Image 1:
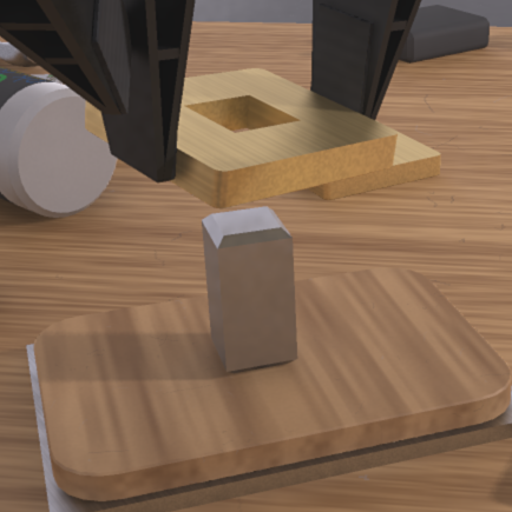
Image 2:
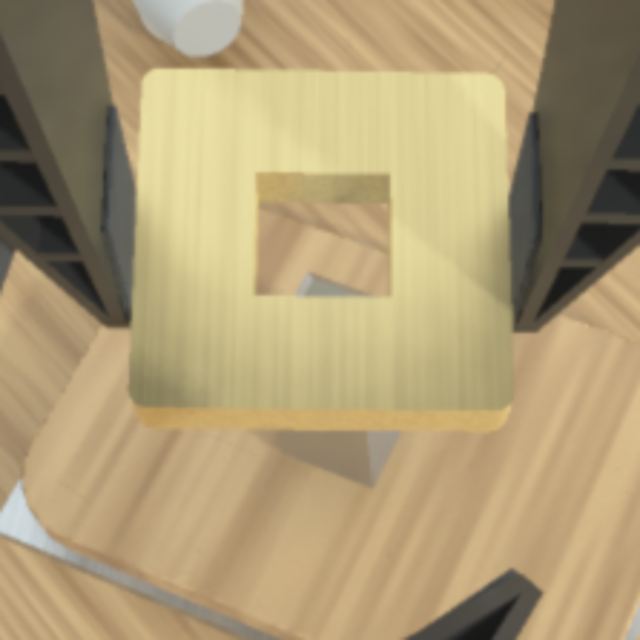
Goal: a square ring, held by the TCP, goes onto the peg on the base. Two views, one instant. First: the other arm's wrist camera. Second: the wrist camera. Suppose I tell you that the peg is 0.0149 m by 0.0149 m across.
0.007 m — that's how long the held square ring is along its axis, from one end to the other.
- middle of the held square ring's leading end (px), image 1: [239, 147]
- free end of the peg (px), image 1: [245, 220]
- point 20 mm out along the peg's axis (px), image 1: [239, 123]
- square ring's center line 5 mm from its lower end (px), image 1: [241, 122]
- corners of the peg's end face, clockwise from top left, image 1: [211, 213], [266, 206], [281, 227], [223, 235]
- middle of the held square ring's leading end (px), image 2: [322, 261]
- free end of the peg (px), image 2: [333, 328]
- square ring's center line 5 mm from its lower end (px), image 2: [323, 242]
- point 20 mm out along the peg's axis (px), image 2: [321, 240]
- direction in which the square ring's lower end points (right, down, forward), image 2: [-0.03, 0.27, 0.96]
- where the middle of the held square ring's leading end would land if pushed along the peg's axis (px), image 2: [332, 327]
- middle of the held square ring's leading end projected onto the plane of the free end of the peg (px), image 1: [244, 220]
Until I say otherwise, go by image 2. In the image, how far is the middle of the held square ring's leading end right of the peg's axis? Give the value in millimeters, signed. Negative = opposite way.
-0.2
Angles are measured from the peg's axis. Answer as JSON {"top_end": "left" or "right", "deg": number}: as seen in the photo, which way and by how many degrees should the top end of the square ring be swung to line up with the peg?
{"top_end": "left", "deg": 4}
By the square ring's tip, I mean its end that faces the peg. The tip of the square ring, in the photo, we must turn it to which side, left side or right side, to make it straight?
right
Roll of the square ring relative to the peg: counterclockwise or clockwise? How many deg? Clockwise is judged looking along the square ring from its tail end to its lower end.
counterclockwise, 25 deg
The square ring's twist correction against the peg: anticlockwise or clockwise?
The twist correction is clockwise.
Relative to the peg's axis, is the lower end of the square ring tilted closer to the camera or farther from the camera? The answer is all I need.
farther
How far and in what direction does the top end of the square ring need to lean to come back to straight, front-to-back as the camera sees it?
7° away from the camera
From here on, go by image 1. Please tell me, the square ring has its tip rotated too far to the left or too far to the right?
Too far to the left.
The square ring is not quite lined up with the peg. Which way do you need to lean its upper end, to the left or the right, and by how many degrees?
To the left, 8°
